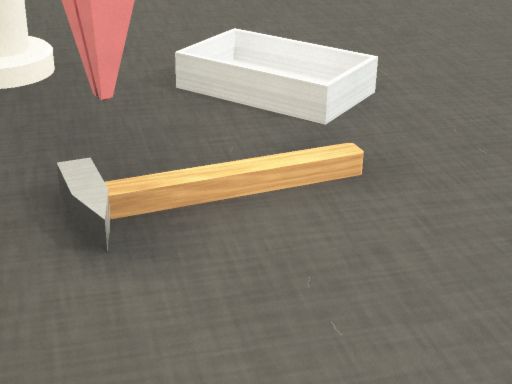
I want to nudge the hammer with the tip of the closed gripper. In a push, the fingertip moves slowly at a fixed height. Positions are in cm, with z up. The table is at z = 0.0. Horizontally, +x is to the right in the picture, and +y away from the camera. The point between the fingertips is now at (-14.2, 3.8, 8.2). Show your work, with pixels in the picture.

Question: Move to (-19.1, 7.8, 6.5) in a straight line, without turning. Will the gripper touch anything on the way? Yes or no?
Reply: Path of the gripper's tip: (102, 97) to (28, 99)
Height above the table: 8.2 cm to 6.5 cm
Nothing is in the way.
Answer: No
